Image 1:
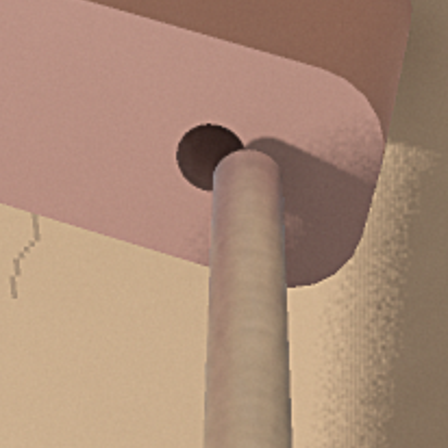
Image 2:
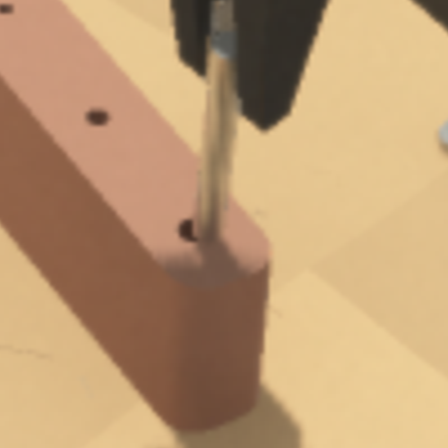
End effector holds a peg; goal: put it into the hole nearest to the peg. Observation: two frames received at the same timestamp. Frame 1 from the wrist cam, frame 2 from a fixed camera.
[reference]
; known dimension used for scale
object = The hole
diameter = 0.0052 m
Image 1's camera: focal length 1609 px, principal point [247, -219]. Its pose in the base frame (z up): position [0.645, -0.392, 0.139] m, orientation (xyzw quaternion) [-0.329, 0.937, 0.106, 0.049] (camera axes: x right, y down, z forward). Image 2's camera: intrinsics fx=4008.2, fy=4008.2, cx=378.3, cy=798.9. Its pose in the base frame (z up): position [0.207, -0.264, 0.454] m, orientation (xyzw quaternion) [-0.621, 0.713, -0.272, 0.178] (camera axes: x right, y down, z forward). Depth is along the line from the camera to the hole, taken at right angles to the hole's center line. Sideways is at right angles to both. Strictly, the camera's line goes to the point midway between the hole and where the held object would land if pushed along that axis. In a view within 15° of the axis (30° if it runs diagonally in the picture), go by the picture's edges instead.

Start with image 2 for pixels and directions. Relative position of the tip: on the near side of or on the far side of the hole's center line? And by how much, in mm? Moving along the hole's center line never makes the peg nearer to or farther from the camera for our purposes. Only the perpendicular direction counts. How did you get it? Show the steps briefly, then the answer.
Image 2: tip at [208, 231], hole at [194, 230]
Image 1: tip at [247, 176], hole at [211, 157]
Let g be the gap along the axis, d the offset away from image 2's camera, and s the offset to the right in image 2
s ≈ 2.1 mm
In image 2 it looks 0.0 mm out along the axis: 0.72 g + 0.7 d = 0.0
In image 1 it looks 2.9 mm across the axis (right is positive): -0.91 d + 0.42 s = 2.9
Solving: g = 2.2 mm, d = -2.2 mm
=> 2.2 mm to the near side
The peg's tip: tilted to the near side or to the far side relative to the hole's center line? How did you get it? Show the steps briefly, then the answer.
Tip at [208, 231]
30 mm back along its center line: [221, 114]
If it were straight, that would be at [218, 79]
The difference has a component of 31.1 px to the near side
At about 4.81 px/mm, that's 31.1 / 4.81 = 6.5 mm
Its tail end leans asin(6.5 / 30) = 13° that way, so its tip points to the far side
=> far side
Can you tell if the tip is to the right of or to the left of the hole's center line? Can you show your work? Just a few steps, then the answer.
Tip at [208, 231], hole at [194, 230]
Gap along the axis ≈ 2.2 mm
Pushed straight in, it lands at [207, 241]
Its miss has a component of 13.8 px right
Scale that way ≈ 6.71 px/mm
Offset = 13.8 / 6.71 = 2.1 mm
=> right
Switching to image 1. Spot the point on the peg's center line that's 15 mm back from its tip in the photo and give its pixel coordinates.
[247, 309]
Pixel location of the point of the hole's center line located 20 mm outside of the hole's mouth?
[150, 289]
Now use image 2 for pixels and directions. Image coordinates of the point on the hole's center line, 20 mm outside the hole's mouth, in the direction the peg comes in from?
[201, 131]
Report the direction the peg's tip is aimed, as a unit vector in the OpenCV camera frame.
[-0.10, 0.42, 0.90]
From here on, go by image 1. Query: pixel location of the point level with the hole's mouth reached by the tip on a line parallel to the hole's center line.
[252, 164]
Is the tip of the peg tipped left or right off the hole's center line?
left
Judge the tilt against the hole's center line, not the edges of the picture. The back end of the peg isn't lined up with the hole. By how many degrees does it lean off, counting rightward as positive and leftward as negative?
+12°
